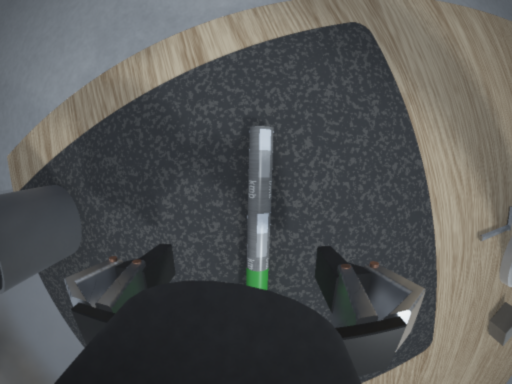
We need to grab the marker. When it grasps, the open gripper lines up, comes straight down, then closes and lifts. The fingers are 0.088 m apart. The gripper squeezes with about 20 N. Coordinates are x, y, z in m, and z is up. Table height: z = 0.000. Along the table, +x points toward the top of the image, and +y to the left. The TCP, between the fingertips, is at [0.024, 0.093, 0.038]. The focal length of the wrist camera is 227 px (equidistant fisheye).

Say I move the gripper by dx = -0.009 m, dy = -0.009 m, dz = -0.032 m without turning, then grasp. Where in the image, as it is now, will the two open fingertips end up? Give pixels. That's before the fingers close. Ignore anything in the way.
[200, 254] and [316, 255]

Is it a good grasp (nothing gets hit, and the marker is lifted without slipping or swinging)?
Yes
